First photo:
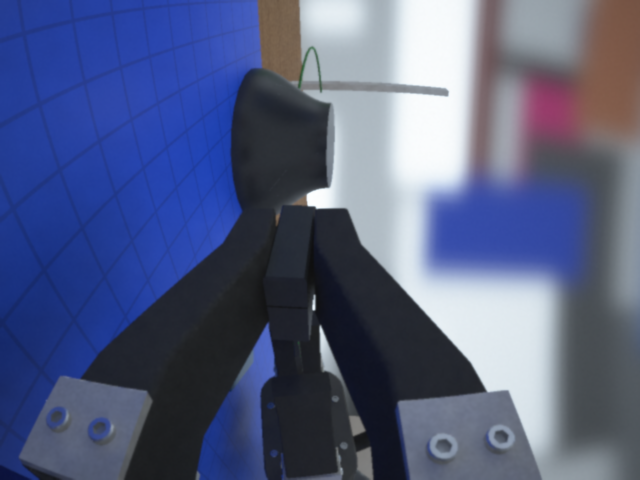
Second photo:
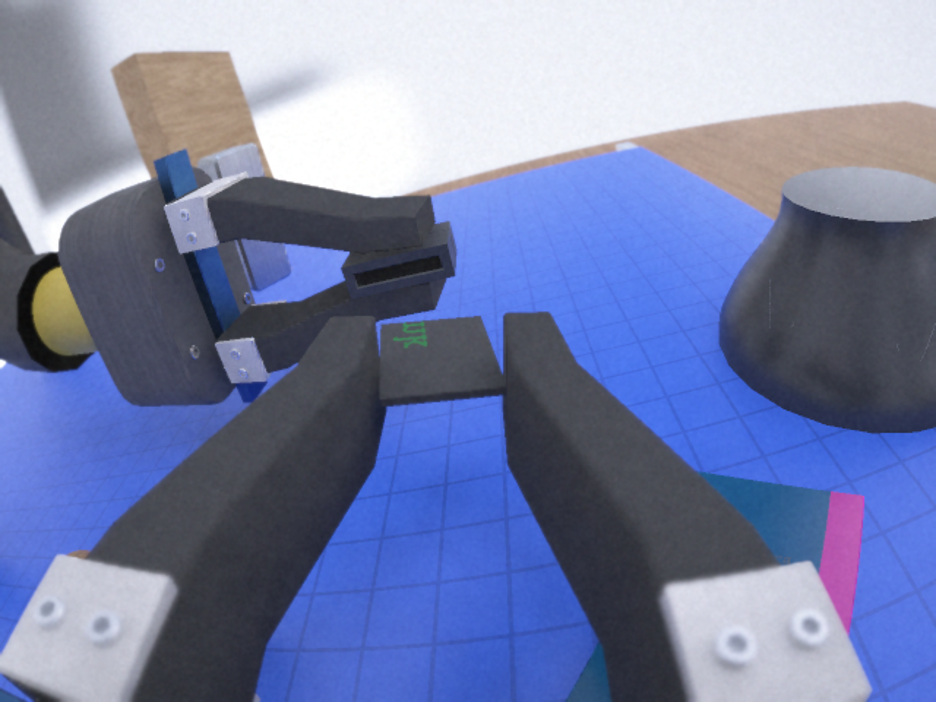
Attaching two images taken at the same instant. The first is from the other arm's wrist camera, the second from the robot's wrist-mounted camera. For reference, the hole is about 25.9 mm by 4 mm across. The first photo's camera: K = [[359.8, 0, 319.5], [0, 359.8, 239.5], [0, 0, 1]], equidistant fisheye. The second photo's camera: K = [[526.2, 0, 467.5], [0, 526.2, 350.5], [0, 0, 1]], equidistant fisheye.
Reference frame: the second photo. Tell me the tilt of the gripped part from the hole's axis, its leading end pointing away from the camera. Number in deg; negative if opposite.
+4

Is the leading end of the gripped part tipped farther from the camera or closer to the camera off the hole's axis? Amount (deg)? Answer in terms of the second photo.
4° farther

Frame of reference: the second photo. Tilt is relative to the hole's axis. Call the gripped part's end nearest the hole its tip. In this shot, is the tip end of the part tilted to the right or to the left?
It's tilted to the left.

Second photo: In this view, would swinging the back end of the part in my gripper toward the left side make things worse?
No

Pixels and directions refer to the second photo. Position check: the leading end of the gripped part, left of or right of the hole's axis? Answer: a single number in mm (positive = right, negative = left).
+11.7

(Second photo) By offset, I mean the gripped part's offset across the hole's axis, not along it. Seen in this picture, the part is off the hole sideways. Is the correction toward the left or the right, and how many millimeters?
Toward the left, 11.7 mm

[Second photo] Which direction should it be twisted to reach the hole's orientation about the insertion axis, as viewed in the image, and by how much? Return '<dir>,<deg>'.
counterclockwise,11
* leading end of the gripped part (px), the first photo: (294,329)
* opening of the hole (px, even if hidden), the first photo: (297,298)
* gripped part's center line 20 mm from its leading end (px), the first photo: (298,351)
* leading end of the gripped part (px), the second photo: (431,323)
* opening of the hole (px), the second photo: (397,271)
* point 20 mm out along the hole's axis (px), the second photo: (388,301)
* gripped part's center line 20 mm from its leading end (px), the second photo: (438,365)
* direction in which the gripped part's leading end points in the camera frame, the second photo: [-0.14, -0.48, 0.87]
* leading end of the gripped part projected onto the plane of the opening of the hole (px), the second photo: (437,275)
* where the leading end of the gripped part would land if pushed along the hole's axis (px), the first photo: (289,273)

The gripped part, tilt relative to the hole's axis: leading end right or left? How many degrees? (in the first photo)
1° left

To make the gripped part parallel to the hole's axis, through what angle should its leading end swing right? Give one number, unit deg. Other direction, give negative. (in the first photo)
+1
